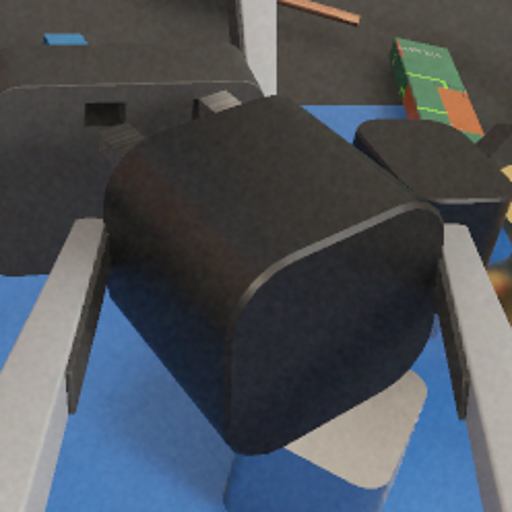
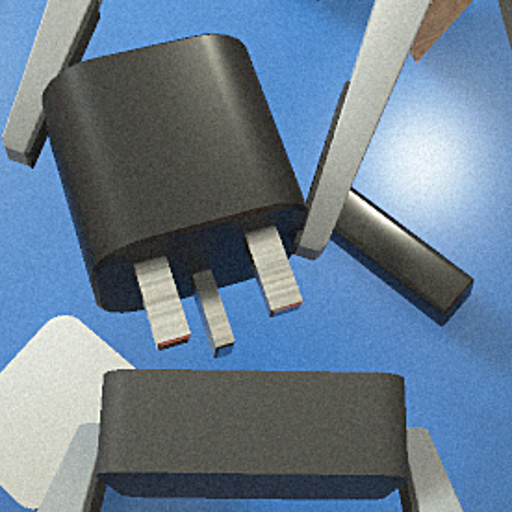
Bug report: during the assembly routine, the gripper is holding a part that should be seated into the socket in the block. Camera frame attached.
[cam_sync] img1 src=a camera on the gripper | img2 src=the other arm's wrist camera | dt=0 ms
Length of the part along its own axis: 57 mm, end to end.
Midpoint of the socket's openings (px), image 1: (155, 153)
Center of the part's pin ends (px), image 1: (163, 158)
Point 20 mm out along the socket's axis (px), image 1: (173, 209)
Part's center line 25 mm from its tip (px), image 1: (232, 224)
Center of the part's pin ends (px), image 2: (227, 341)
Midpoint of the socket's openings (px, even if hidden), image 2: (226, 388)
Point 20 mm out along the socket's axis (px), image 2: (228, 291)
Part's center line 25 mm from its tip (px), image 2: (190, 228)
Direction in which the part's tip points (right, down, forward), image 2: [0.32, 0.89, -0.33]
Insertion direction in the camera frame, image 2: [-0.01, 0.93, -0.36]
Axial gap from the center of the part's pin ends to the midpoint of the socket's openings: 8.4 mm
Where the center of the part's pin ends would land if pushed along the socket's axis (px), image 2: (226, 384)
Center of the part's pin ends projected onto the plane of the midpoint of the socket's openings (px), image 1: (156, 136)

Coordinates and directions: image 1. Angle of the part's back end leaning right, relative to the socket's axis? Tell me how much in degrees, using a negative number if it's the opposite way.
18

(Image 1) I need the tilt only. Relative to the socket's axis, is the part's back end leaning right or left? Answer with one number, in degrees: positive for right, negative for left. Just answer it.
18

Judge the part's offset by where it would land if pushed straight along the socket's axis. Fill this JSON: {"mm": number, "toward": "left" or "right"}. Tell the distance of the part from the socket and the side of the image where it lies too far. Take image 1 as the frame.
{"mm": 1.2, "toward": "right"}

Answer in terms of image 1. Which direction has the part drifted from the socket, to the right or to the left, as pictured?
It has drifted to the right.

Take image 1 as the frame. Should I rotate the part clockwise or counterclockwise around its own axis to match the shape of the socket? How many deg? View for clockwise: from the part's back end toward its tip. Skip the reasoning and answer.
Clockwise, 6°

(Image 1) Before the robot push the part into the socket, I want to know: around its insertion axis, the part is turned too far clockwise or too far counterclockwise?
Too far counterclockwise

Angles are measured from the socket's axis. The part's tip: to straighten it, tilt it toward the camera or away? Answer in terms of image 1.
Away, by 7°.

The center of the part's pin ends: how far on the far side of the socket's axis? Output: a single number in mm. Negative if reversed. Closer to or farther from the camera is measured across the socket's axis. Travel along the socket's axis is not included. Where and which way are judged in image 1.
-3.9

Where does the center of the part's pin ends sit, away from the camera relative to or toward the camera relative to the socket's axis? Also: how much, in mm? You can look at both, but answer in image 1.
Toward, 3.9 mm

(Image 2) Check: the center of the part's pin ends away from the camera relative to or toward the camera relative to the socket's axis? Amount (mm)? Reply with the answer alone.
Toward, 4.1 mm

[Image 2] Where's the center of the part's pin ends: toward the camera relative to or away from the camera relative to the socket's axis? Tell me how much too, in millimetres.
Toward, 4.1 mm

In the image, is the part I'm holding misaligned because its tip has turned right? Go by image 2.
Yes
